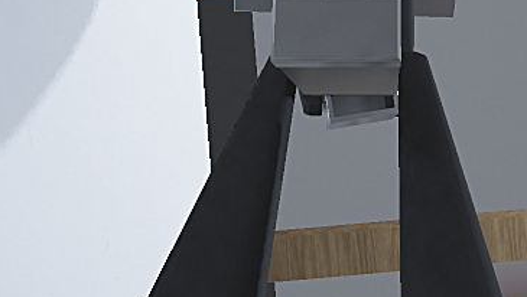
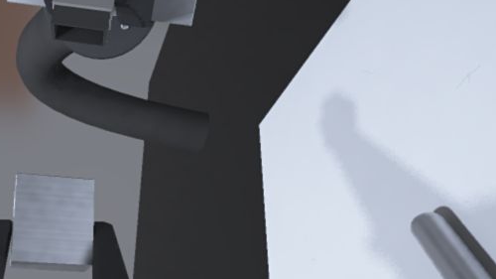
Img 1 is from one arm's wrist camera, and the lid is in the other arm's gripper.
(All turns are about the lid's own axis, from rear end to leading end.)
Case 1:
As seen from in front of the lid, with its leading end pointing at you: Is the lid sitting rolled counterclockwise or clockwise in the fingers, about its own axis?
Counterclockwise

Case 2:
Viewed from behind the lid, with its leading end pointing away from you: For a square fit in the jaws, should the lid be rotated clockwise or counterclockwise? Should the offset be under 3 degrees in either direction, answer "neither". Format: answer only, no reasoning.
Counterclockwise

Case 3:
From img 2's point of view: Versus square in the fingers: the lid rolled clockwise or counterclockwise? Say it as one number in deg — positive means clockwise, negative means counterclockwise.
10
